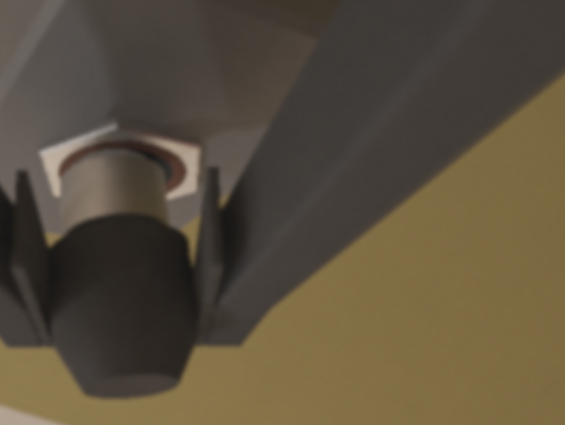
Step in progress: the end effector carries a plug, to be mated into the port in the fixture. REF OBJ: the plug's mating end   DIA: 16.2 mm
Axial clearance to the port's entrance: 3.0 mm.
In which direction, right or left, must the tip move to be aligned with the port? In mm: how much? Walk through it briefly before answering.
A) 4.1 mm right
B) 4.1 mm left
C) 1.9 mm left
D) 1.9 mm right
Tip at (110, 168), port at (122, 173)
Gap along the axis ≈ 3.0 mm
Pushed straight in, it lands at (110, 150)
Its miss has a component of 11.6 px left
Scale that way ≈ 6.26 px/mm
Offset = 11.6 / 6.26 = 1.9 mm
Final answer: D
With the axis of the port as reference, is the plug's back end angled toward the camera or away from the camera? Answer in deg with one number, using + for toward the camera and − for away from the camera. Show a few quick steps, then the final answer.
Tip at (110, 168)
30 mm back along its center line: (127, 355)
If it were straight, that would be at (109, 356)
The difference has a component of 0.2 px toward the camera
At about 1.91 px/mm, that's 0.2 / 1.91 = 0.1 mm
Its back end leans asin(0.1 / 30) = 0° that way
Final answer: 0
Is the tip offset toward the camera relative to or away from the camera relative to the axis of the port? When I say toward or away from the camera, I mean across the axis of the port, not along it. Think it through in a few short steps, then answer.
Tip at (110, 168), port at (122, 173)
Gap along the axis ≈ 3.0 mm
Pushed straight in, it lands at (110, 150)
Its miss has a component of 23.0 px toward the camera
Scale that way ≈ 3.1 px/mm
Offset = 23.0 / 3.1 = 7.4 mm
Final answer: Toward
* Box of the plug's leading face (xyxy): [74, 149, 146, 185]
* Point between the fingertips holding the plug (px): (123, 308)
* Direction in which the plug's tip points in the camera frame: [-0.08, -0.94, 0.33]
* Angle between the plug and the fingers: 90°
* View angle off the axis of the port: 62°
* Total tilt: 5°
